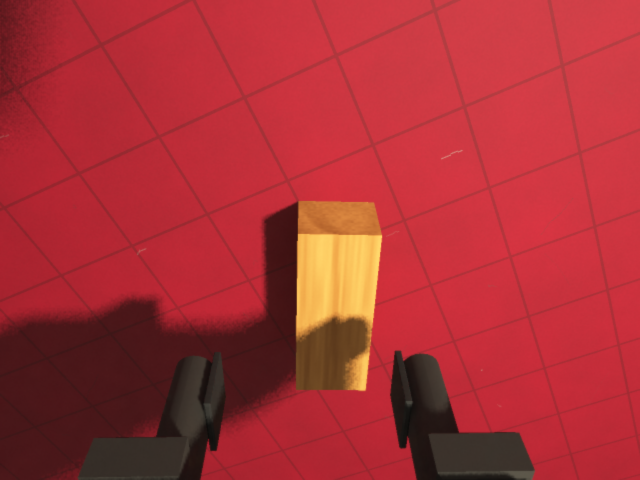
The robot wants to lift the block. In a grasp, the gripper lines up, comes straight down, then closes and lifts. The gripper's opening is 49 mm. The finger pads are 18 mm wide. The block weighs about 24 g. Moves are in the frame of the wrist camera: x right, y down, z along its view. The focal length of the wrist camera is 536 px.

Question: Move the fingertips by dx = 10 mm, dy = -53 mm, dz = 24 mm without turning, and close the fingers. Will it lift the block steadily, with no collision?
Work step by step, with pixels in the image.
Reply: Open fingertips: (265, 198) and (411, 198)
Their height above the table: 4 mm
Way in: clear.
The fingers overlap it by 18 mm from their tips.
Width at the pads: 25 mm
Once gripped, the pads press on it head-on.
Weight: about 24 g
Center of mass: (333, 299), 32 mm horizontally from the middle of where it's gripped
The pads can hold that.
Answer: Yes.
